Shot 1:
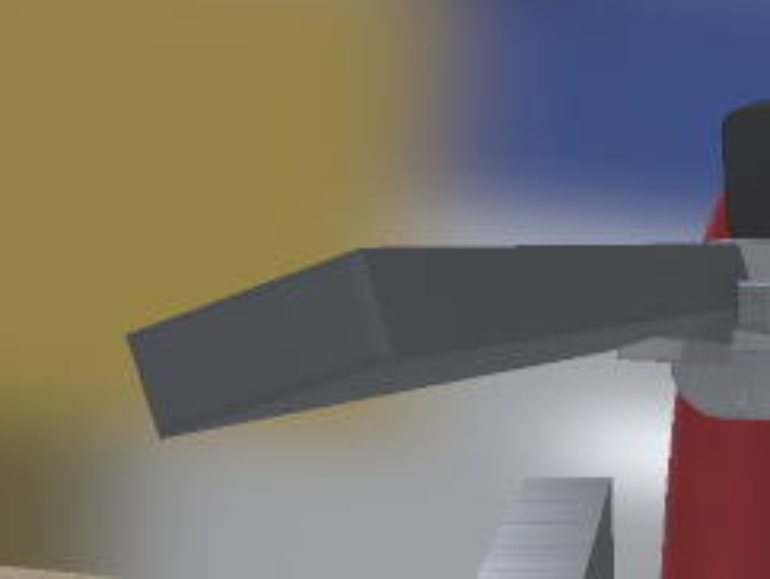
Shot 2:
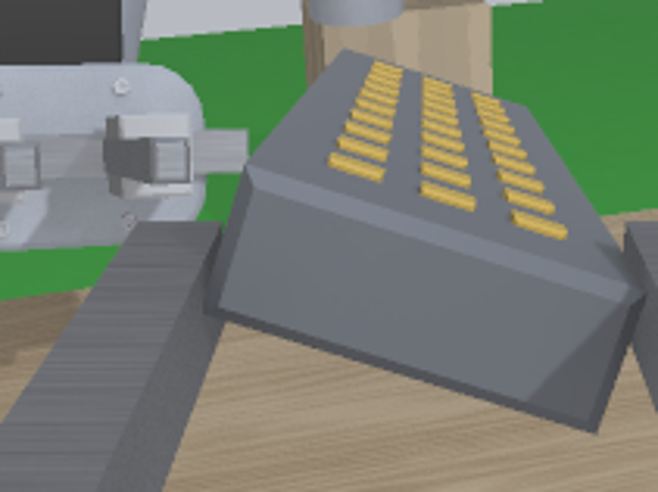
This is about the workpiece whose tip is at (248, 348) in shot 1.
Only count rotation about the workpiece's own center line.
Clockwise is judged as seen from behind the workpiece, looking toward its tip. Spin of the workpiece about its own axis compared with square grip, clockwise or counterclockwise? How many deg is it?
clockwise, 18 degrees

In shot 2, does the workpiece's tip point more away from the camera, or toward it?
away

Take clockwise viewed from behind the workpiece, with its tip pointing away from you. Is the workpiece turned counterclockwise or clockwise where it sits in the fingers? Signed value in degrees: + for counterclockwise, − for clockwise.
-18

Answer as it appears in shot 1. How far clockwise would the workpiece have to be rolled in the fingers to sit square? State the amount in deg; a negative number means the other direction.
18
